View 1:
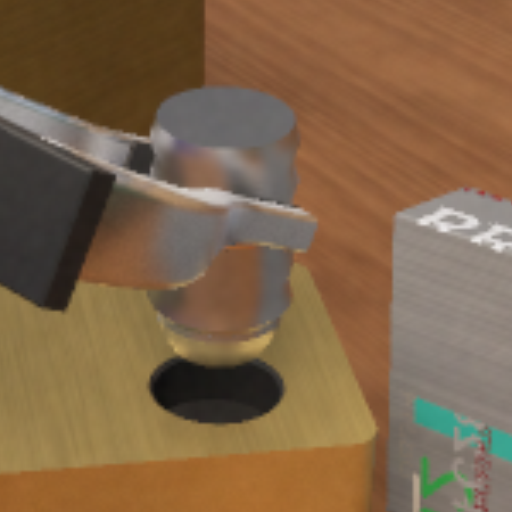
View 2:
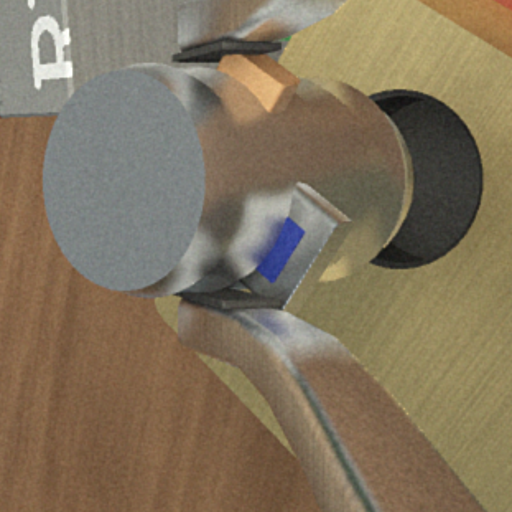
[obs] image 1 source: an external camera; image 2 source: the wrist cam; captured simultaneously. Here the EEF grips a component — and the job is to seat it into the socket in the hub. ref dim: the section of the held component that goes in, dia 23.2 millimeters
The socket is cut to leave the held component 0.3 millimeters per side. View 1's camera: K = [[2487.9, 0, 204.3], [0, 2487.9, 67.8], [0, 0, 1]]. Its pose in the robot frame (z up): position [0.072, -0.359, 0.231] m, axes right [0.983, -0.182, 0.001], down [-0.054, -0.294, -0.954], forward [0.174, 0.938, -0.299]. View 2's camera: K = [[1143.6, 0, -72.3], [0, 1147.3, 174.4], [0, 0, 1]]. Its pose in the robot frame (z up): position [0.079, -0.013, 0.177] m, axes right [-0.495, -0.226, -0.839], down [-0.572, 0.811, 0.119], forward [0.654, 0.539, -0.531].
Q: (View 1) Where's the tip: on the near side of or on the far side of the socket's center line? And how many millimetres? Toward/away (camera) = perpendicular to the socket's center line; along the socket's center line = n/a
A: 0 mm
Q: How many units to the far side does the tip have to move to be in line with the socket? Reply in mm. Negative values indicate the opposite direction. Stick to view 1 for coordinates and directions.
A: 0
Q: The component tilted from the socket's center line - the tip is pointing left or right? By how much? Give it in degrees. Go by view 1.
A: 0°
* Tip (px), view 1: [218, 342]
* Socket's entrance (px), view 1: [216, 386]
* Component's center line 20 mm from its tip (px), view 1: [221, 248]
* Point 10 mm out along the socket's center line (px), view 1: [218, 340]
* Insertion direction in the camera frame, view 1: [-0.03, 0.90, 0.43]
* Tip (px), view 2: [355, 179]
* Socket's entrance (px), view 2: [394, 179]
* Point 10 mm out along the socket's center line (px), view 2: [354, 179]
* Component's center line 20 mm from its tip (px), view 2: [265, 179]
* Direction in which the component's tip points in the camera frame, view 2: [0.80, 0.00, 0.60]
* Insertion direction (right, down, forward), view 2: [0.80, 0.00, 0.60]
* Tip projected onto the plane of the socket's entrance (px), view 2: [394, 179]
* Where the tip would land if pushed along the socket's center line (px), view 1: [216, 386]
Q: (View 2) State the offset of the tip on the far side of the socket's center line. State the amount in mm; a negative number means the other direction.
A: 0
